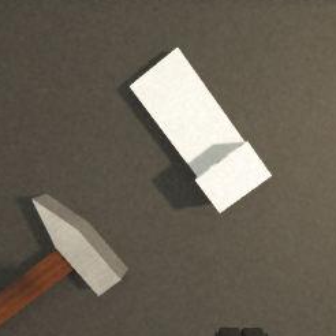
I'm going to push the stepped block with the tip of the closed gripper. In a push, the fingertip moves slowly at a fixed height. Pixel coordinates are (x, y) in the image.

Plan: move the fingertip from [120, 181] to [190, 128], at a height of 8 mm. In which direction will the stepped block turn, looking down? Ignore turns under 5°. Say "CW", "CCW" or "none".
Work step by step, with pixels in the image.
In the image, it goes mostly right.
The center of mass is at [209, 144].
The push's line passes above the center of mass.
Pushing right, above the center of mass, turns it clockwise.
Answer: CW
